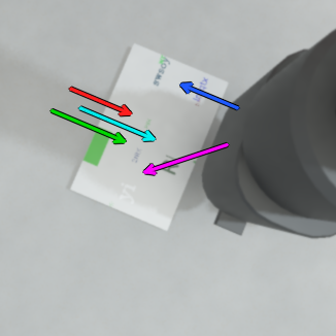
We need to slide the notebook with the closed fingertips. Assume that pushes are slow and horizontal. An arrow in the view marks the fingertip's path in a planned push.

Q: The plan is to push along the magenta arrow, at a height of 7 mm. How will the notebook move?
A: It slides, and turns clockwise by about 25° (seen from above).
